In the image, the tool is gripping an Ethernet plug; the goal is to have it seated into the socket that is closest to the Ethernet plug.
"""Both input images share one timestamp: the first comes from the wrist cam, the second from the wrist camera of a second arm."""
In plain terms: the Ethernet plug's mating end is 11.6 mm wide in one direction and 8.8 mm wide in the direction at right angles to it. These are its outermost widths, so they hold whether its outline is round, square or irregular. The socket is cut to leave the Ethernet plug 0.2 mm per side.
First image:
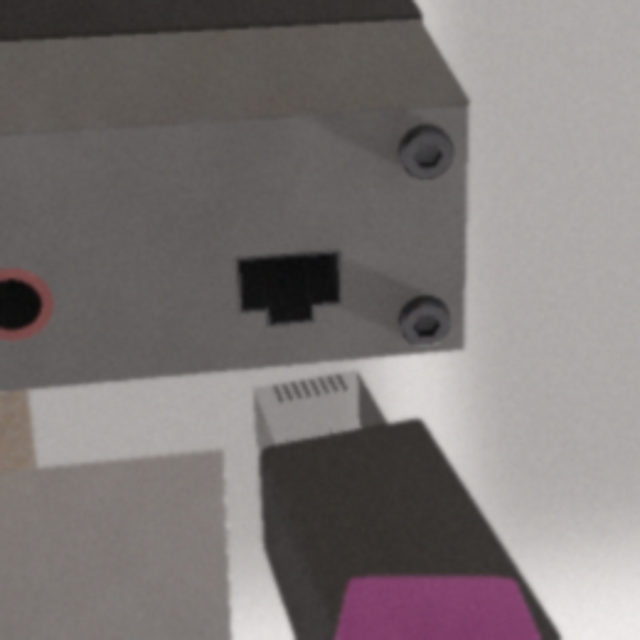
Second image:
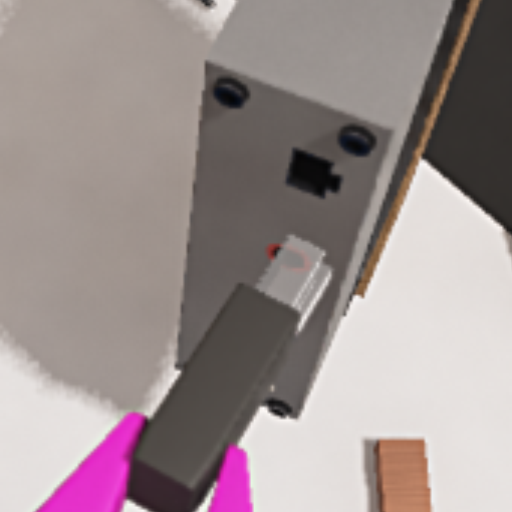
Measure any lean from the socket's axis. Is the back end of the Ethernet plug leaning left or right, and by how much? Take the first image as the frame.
Right, 9.2°

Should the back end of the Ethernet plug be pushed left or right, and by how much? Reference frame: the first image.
Left, 9.2°

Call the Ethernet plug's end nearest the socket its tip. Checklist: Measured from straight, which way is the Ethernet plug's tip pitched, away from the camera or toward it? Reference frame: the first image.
The tip is pitched 4.4° away from the camera.

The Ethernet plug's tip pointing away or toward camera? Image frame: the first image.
away

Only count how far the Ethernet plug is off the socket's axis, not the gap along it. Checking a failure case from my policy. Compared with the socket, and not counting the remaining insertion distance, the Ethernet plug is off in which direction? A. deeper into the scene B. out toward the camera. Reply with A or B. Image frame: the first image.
A

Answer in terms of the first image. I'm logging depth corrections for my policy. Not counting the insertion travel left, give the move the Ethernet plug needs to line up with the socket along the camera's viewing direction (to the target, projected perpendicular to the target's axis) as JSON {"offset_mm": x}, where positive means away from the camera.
{"offset_mm": -5.3}
